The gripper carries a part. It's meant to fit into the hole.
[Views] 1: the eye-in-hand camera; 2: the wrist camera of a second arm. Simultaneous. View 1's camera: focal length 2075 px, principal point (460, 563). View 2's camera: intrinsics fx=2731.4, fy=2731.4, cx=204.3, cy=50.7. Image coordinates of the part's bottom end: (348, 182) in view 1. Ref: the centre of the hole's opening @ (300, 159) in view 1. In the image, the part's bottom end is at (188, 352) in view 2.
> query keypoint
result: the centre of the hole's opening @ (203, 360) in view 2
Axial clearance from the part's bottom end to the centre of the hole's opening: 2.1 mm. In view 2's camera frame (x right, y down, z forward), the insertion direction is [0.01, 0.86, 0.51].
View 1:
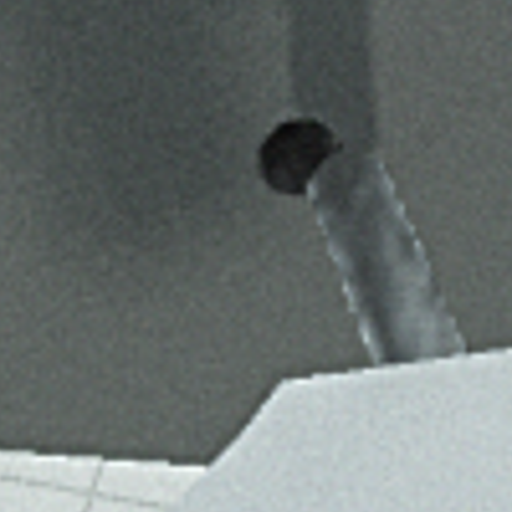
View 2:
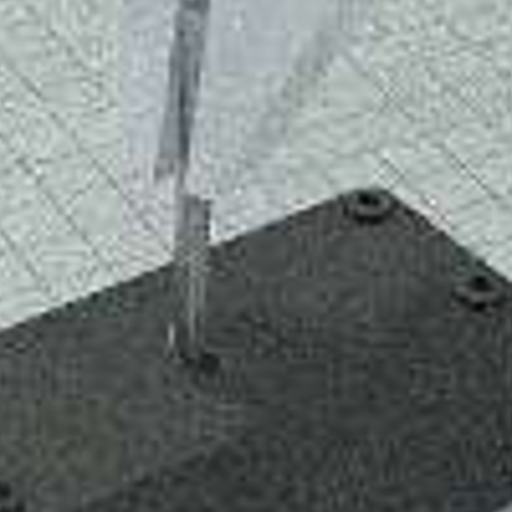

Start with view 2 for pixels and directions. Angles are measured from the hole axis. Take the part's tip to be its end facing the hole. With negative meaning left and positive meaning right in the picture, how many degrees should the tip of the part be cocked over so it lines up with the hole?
2°

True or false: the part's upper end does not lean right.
false

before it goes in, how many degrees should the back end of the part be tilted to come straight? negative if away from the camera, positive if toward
-2°

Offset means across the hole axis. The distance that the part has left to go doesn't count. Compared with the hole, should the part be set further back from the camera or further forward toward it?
Further back

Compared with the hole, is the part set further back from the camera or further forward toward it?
Further forward
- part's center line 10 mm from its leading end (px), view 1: (385, 273)
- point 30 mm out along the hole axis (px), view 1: (421, 500)
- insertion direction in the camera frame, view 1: [-0.22, -0.61, 0.76]
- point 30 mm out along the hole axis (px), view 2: (201, 154)
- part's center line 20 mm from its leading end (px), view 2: (193, 219)
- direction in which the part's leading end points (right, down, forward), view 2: [-0.03, 0.85, 0.53]
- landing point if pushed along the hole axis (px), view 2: (188, 366)
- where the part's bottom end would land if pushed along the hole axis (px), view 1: (340, 163)

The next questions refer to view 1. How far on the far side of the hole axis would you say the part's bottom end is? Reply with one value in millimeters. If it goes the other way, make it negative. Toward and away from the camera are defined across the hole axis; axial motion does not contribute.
1.0
